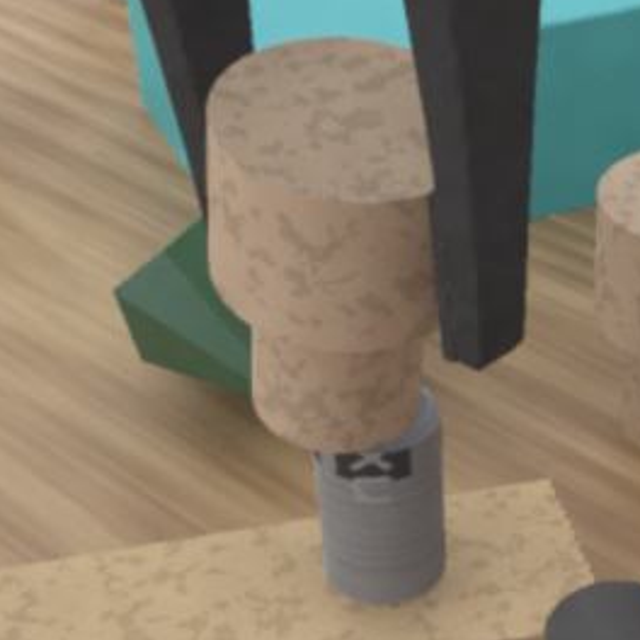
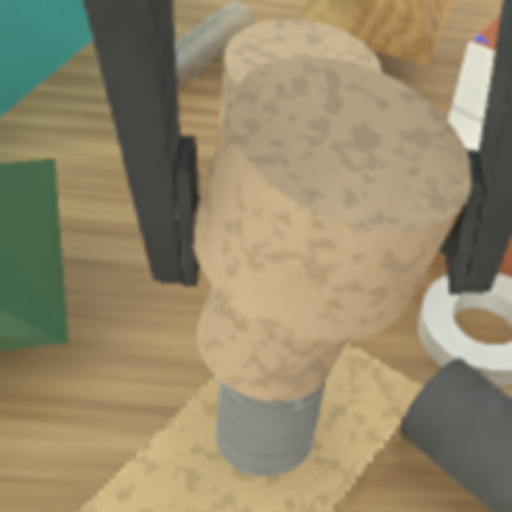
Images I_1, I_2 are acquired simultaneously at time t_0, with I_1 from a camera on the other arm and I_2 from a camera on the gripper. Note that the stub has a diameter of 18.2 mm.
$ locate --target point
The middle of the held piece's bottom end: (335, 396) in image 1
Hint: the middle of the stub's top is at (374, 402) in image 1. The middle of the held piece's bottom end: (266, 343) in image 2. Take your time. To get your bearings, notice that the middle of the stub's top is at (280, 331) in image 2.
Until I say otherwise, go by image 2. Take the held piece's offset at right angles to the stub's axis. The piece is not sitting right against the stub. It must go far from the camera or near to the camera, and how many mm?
Far from the camera, by 5.2 mm.
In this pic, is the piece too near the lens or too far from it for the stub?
Too near
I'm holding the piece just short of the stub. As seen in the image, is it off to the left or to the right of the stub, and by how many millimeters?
To the left, 2.0 mm
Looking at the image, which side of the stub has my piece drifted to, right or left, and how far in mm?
Left, 2.0 mm
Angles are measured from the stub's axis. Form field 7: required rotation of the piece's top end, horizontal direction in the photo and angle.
Left, 10°
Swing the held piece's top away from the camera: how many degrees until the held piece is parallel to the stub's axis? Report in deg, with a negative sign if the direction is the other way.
0
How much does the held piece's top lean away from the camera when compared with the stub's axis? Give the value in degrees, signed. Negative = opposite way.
0
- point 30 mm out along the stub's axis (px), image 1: (362, 210)
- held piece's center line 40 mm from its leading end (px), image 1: (349, 150)
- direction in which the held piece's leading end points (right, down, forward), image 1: [-0.12, 0.66, 0.74]
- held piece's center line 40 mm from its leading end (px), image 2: (343, 165)
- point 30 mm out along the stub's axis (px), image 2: (300, 198)
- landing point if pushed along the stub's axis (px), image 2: (265, 354)
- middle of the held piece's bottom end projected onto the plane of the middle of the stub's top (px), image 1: (336, 412)
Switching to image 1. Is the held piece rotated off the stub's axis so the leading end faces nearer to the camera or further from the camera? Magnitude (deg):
further, 8 degrees
